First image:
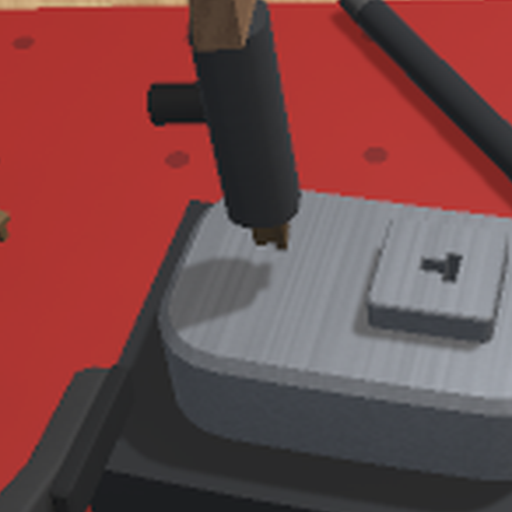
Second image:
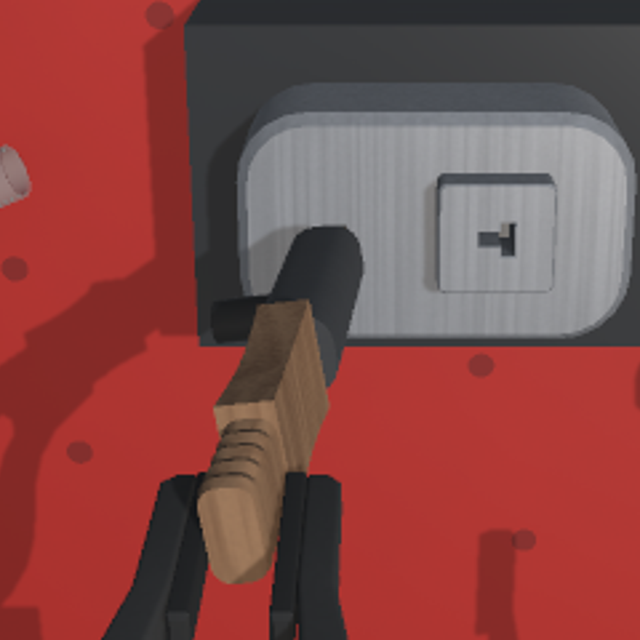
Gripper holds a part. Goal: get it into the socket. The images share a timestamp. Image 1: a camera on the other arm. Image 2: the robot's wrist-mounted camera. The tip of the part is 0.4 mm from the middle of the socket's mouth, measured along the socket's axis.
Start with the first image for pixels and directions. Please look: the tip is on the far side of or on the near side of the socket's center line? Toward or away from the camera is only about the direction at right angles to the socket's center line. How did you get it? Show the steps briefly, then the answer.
The first image: tip at (272, 240), socket at (439, 265)
The second image: tip at (333, 241), socket at (496, 240)
Let g be the gap along the axis, d the offset away from the first image's camera, and s the offset to the right in the first image
s ≈ -25.5 mm
In the first image it looks 3.7 mm out along the axis: 0.69 g + 0.72 d + 0.07 s = 3.7
In the second image it looks -5.1 mm out along the axis: 0.4 g - 0.91 d - 0.04 s = -5.1
Solving: g = 0.6 mm, d = 7.0 mm
Answer: far side
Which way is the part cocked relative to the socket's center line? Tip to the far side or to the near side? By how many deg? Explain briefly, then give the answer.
Tip at (272, 240)
30 mm back along its center line: (240, 84)
If it were straight, that would be at (255, 90)
The difference has a component of 8.0 px to the far side
At about 4.47 px/mm, that's 8.0 / 4.47 = 1.8 mm
Its back end leans asin(1.8 / 30) = 3° that way, so its tip points to the near side
Answer: near side, 3 degrees
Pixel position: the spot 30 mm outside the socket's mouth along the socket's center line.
(439, 116)
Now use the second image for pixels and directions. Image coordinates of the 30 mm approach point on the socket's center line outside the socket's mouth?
(515, 326)
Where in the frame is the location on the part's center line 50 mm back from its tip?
(283, 388)
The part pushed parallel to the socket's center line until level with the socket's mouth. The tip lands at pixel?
(333, 240)
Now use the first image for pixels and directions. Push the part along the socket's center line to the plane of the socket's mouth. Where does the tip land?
(272, 242)
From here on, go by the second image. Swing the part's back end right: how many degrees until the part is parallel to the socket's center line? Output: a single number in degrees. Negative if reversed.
5
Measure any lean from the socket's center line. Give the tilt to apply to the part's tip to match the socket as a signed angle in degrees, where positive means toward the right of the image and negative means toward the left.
-5°
